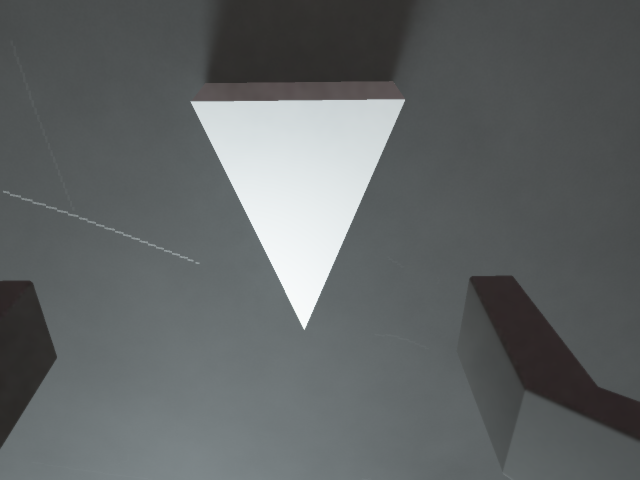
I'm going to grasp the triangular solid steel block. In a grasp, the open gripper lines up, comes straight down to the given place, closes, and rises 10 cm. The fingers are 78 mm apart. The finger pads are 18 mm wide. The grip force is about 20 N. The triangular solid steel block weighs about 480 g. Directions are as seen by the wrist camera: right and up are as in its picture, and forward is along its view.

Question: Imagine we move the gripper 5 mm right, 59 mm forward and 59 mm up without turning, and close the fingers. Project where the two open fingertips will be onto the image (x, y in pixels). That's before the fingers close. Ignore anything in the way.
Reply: [166, 93] and [424, 92]

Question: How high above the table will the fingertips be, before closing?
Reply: 14 mm

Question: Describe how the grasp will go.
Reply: It's held firmly, and lifts cleanly.
